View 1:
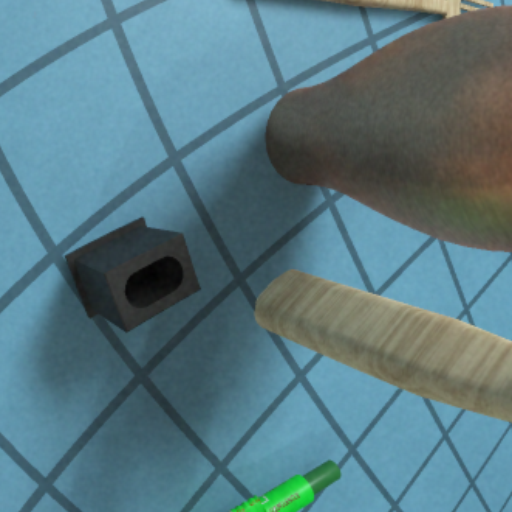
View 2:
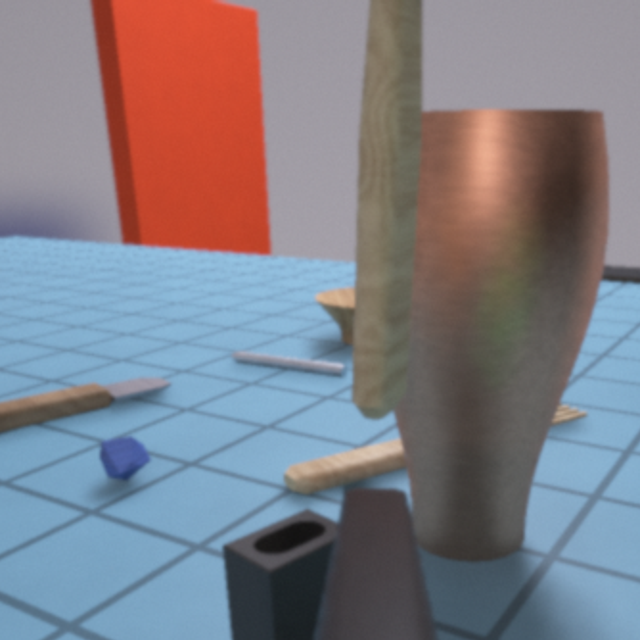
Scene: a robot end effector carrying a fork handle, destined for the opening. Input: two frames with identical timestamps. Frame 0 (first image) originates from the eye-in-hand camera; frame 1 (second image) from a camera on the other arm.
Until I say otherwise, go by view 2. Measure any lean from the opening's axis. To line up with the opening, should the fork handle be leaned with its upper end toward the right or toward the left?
Its upper end should be leaned toward the left.
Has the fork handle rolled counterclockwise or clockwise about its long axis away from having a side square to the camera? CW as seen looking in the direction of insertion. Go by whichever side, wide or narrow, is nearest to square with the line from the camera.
clockwise
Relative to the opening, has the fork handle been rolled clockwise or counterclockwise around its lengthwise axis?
counterclockwise
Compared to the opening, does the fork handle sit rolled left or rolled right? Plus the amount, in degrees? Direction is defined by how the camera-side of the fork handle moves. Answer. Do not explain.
right, 19 deg
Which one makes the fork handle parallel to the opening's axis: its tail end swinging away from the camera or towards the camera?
away
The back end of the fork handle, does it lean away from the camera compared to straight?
No
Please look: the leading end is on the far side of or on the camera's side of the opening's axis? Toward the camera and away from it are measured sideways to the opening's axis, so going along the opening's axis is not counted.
far side
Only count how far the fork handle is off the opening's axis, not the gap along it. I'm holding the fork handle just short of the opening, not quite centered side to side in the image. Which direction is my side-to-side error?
Rightward.
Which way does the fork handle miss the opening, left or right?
right
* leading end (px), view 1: [270, 295]
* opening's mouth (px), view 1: [154, 282]
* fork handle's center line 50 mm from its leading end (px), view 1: [417, 349]
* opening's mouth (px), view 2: [290, 536]
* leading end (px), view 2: [378, 411]
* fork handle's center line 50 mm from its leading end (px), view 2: [389, 166]
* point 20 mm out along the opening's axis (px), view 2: [285, 453]
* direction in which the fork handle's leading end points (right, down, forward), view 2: [-0.04, 0.90, 0.43]
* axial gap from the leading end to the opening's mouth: 27 mm
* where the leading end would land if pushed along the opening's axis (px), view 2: [379, 520]
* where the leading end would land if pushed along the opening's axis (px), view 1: [222, 281]
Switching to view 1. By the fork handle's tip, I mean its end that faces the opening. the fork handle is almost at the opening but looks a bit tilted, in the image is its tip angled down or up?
its tip is angled up.
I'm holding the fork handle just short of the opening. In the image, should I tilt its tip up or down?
Down
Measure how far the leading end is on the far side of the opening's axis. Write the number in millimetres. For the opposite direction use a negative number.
21
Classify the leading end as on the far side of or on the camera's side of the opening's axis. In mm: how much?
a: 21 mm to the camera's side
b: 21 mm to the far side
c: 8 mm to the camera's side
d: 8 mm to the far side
b
